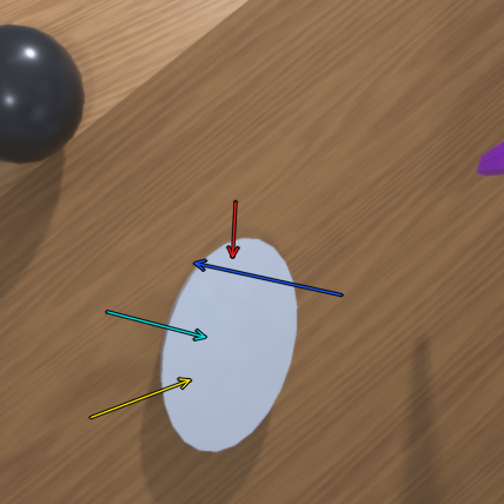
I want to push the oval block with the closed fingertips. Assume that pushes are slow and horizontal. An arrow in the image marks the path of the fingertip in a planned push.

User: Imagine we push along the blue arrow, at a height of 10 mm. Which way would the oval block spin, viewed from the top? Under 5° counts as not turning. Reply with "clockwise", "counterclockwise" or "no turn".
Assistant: counterclockwise
